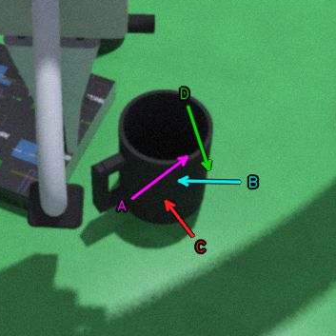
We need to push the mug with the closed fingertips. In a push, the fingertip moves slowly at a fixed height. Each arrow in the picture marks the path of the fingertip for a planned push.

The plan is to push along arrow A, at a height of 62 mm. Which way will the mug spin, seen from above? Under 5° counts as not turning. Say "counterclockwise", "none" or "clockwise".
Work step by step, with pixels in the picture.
The push goes from [132, 198] to [186, 157].
In the picture, it goes mostly right.
The center of mass is at [157, 165]. Projected to the push's height, it's at [158, 147].
The push's line passes below the center of mass.
Pushing right, below the center of mass, turns it counterclockwise.
Answer: counterclockwise
